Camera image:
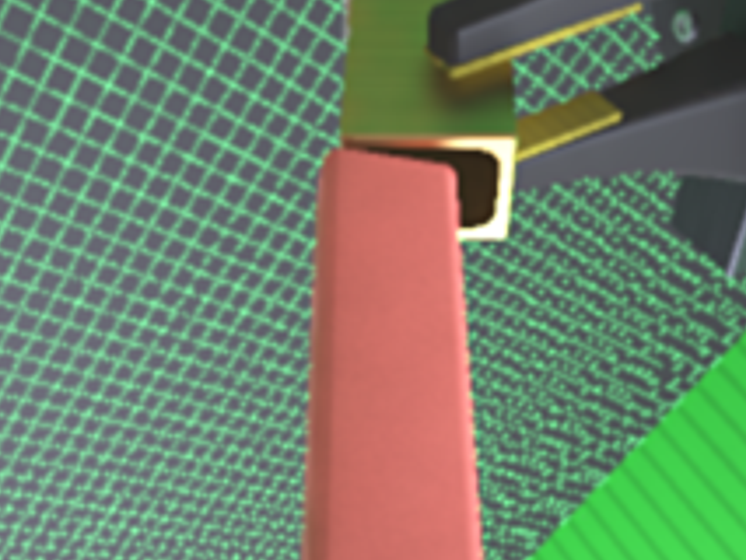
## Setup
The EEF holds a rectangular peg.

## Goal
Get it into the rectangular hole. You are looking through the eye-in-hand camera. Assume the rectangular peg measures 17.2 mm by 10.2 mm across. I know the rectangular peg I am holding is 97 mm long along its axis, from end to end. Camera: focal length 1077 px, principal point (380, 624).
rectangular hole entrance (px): (426, 189)
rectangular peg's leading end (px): (384, 192)
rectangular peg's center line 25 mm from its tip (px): (386, 323)
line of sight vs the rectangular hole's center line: 36.7°
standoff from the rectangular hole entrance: 1.6 mm
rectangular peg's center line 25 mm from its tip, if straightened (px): (377, 327)
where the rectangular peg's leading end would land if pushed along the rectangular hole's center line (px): (384, 184)
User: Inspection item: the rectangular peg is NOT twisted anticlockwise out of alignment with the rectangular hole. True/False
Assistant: True
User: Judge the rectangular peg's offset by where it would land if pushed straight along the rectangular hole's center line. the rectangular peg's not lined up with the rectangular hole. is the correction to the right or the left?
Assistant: to the right
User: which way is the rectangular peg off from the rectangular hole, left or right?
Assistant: left
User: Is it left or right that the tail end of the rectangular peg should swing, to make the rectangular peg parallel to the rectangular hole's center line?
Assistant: left
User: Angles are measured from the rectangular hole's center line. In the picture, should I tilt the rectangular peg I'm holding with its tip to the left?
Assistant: No
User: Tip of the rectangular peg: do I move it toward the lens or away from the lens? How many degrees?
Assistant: Toward the lens, 1.7°
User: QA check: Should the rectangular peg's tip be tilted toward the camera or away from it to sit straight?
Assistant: The tip should be tilted 1.7° toward the camera.
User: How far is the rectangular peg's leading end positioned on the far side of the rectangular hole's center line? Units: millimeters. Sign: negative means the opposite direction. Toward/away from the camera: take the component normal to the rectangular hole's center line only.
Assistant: -0.6
